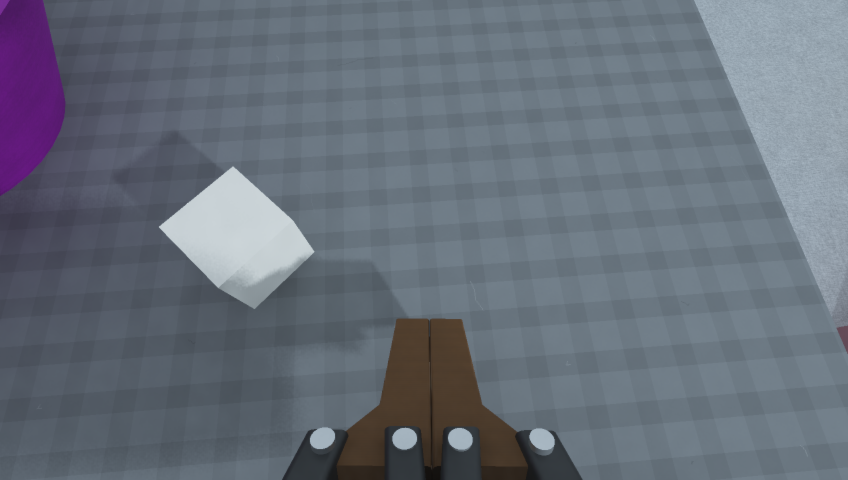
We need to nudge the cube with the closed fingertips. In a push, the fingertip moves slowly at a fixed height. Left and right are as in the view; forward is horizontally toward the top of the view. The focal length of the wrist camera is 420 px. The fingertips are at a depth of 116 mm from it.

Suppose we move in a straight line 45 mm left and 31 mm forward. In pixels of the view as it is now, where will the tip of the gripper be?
(281, 234)

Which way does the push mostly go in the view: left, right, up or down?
left

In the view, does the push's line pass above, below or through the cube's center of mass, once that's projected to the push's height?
Above it

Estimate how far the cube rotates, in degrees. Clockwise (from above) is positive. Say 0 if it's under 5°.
-24

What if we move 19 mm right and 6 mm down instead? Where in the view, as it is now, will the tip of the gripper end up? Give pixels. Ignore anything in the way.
(493, 342)
